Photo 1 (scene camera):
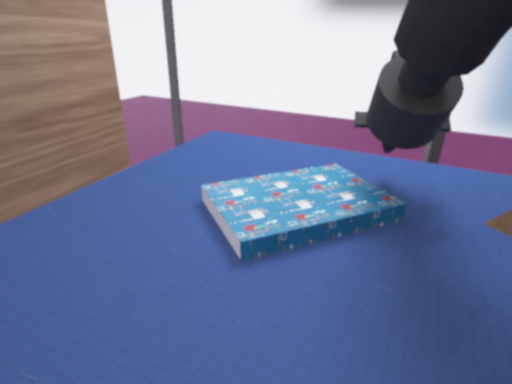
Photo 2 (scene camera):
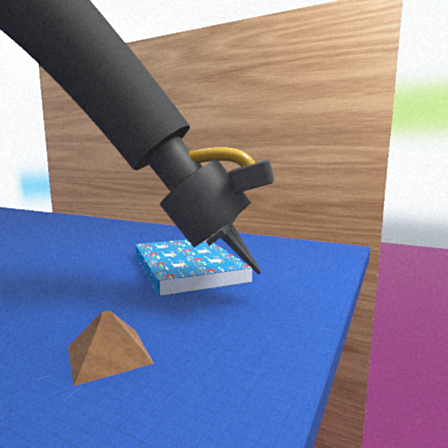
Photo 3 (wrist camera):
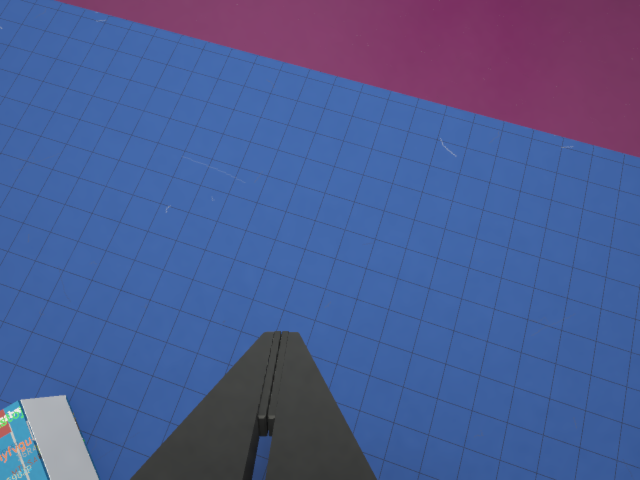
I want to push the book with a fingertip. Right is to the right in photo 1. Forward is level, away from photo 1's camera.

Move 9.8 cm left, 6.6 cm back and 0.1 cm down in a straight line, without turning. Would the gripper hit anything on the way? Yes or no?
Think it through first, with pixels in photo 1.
Path of the gripper's tip: (386, 151) to (321, 169)
Height above the table: 3.6 cm to 3.6 cm
Nothing is in the way.
Answer: No
